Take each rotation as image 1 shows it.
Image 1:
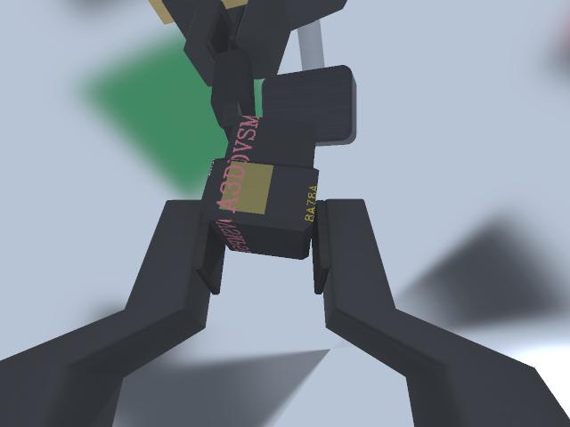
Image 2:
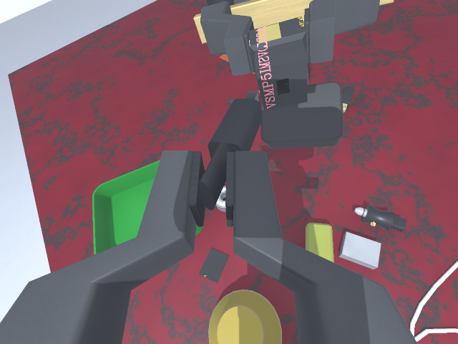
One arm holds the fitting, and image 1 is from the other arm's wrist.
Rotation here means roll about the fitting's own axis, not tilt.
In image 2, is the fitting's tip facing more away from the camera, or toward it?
away
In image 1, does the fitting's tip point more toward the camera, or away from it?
toward
